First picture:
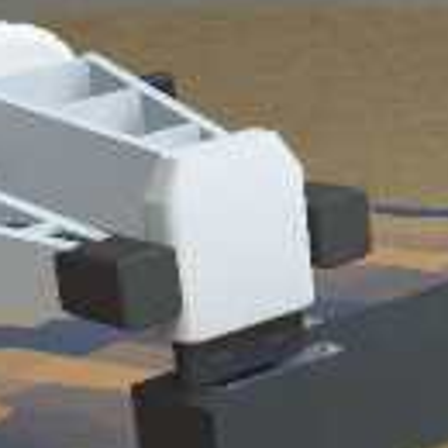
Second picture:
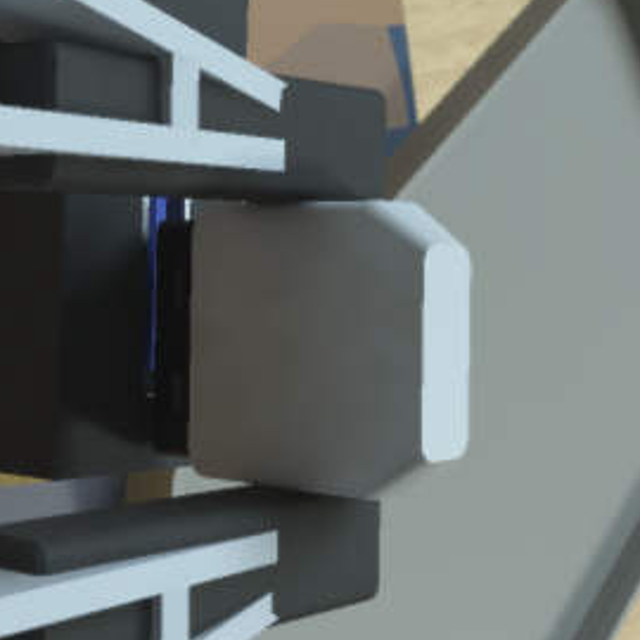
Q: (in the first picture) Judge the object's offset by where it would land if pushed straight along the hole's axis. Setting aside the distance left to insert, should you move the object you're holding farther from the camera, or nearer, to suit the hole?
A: Farther

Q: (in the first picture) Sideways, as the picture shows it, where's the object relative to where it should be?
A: Too far left

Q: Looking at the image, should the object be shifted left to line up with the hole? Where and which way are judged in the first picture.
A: No

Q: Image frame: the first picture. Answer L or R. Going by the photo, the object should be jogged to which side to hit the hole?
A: R
